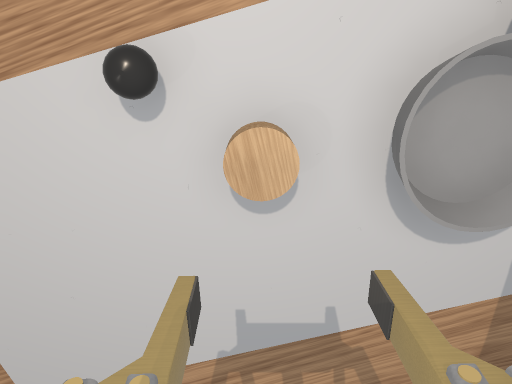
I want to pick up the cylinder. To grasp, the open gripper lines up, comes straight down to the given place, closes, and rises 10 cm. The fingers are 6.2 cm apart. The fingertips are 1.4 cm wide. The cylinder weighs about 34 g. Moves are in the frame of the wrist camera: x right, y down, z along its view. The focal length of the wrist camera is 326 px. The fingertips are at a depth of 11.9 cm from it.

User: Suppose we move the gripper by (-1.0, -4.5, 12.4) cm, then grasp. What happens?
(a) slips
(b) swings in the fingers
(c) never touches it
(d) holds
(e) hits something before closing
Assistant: d

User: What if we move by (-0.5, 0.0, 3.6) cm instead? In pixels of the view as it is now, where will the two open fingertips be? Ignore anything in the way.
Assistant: (201, 268) and (331, 264)

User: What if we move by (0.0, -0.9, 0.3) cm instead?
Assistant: (201, 264) and (366, 259)
